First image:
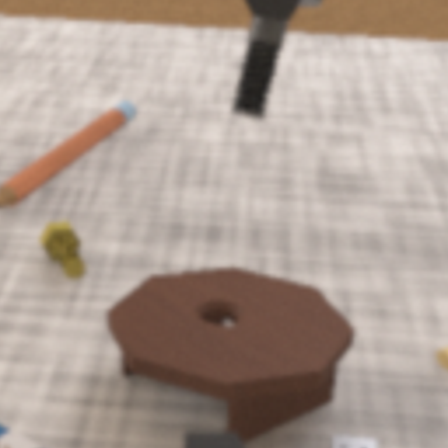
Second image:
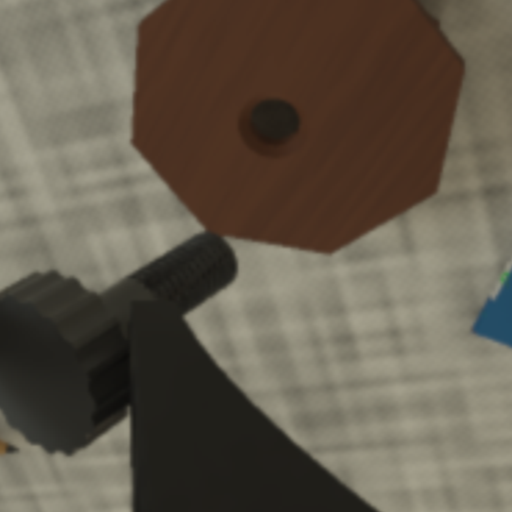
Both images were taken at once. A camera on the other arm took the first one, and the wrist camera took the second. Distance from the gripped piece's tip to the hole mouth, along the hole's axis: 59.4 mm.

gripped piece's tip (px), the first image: [247, 115]
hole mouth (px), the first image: [220, 312]
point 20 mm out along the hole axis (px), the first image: [224, 250]
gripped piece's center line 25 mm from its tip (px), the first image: [269, 23]
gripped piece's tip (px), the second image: [214, 258]
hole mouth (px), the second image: [273, 126]
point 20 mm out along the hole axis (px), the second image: [259, 168]
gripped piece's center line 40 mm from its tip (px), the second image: [37, 371]
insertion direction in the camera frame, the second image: [0.27, -0.46, 0.84]
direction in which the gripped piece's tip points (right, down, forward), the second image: [0.67, -0.34, 0.66]
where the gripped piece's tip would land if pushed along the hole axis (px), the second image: [265, 111]
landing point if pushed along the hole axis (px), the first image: [232, 312]
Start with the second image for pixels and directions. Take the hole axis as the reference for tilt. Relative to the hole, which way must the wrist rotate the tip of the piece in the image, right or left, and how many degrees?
Left, 26 degrees
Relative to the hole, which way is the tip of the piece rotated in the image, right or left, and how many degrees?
Right, 26 degrees
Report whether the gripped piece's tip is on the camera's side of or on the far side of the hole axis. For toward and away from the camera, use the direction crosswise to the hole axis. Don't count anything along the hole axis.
camera's side
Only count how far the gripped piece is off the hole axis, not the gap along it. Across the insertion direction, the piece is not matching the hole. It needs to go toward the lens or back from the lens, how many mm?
Back from the lens, 3 mm.
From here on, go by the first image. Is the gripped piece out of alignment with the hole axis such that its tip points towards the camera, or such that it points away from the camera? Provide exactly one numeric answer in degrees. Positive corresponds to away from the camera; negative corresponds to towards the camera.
-25
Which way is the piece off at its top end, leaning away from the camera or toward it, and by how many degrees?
Away from the camera, 25°
